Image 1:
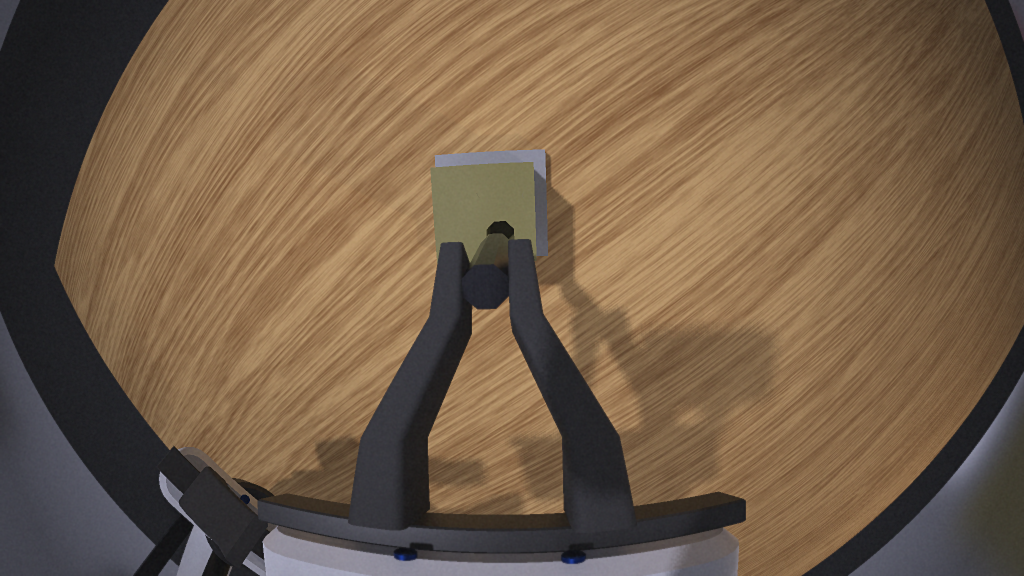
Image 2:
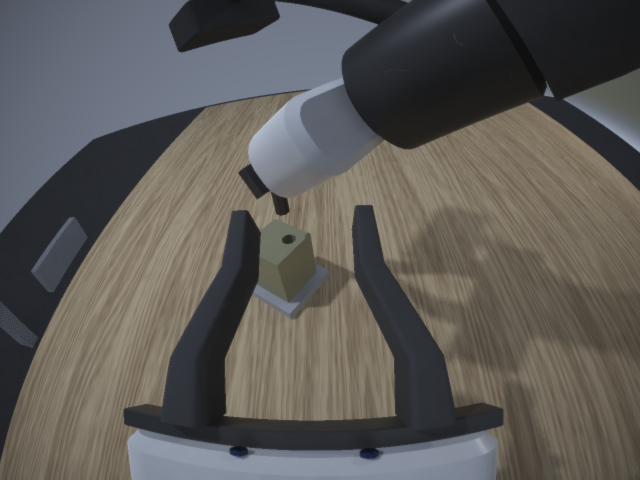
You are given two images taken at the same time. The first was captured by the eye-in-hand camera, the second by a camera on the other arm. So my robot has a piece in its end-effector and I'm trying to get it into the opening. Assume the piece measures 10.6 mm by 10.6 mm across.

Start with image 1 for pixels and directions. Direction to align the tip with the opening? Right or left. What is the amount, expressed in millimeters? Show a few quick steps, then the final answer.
Tip at (496, 248), opening at (500, 234)
Gap along the axis ≈ 29.4 mm
Pushed straight in, it lands at (500, 235)
Its miss has a component of 0.0 px right
Scale that way ≈ 2.41 px/mm
Offset = 0.0 / 2.41 = 0.0 mm
=> 0.0 mm
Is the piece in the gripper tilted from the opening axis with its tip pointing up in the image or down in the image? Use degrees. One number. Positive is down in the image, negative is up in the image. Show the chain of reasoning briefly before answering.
Tip at (496, 248)
30 mm back along its center line: (490, 270)
If it were straight, that would be at (490, 270)
The difference has a component of 0.3 px down in the image
At about 3.65 px/mm, that's 0.3 / 3.65 = 0.1 mm
Its rear end leans asin(0.1 / 30) = 0° that way
=> 0
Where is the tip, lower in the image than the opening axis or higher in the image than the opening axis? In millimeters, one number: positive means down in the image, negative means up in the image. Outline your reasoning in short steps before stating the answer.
Tip at (496, 248), opening at (500, 234)
Gap along the axis ≈ 29.4 mm
Pushed straight in, it lands at (500, 235)
Its miss has a component of 0.9 px down in the image
Scale that way ≈ 2.38 px/mm
Offset = 0.9 / 2.38 = 0.4 mm
=> 0.4
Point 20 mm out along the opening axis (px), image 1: (497, 243)
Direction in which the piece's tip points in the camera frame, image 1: [0.02, -0.29, 0.96]
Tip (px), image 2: (282, 211)
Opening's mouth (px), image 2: (288, 239)
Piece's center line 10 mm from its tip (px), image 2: (280, 200)
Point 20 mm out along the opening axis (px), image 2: (284, 220)
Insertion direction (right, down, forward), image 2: [0.10, 0.72, 0.68]
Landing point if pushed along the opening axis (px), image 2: (289, 239)
